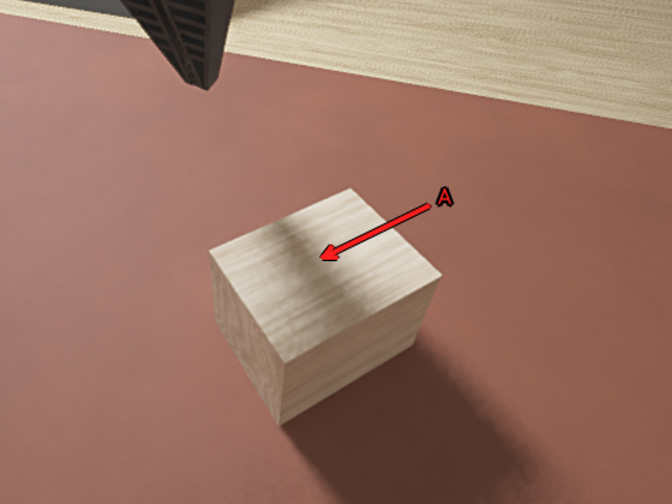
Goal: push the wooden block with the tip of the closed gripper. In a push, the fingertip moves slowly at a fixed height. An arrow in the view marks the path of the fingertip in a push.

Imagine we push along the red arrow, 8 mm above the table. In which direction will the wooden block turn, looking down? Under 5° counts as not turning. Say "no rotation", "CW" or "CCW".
CCW
